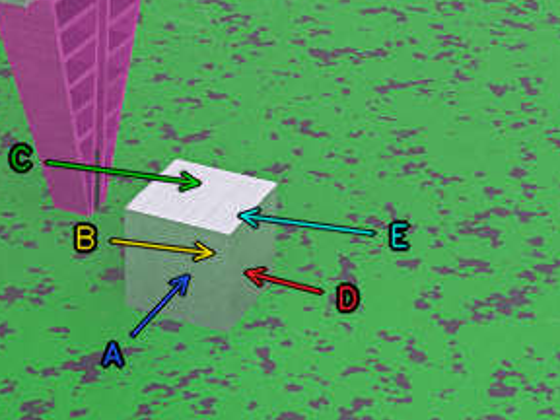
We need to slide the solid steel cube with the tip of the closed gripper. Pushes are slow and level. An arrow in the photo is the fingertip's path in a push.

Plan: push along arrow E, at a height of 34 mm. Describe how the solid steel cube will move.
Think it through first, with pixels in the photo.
The push goes from [372, 233] to [241, 215].
In the photo, it goes mostly left.
The center of mass is at [201, 244]. Projected to the push's height, it's at [201, 210].
The push's line passes through the center of mass.
Pushing left, through the center of mass, slides it with almost no turn.
Answer: It slides along with almost no turn.
